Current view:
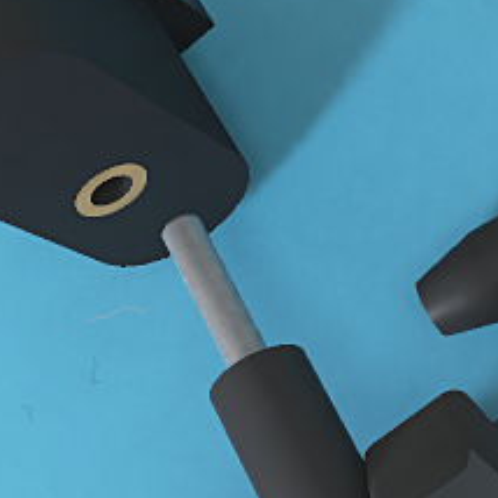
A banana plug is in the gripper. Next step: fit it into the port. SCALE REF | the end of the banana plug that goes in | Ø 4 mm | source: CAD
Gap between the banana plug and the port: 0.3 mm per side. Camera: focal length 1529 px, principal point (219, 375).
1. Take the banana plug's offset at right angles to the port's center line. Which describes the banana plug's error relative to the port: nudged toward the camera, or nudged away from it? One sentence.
It's nudged toward the camera.
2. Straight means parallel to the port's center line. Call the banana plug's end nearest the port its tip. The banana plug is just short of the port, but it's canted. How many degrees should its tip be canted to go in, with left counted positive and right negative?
+2°
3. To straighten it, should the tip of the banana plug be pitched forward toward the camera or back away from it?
The tip should be pitched forward toward the camera.
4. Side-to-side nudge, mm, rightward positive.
-4.0 mm
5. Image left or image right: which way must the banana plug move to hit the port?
Image left
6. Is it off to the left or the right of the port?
right
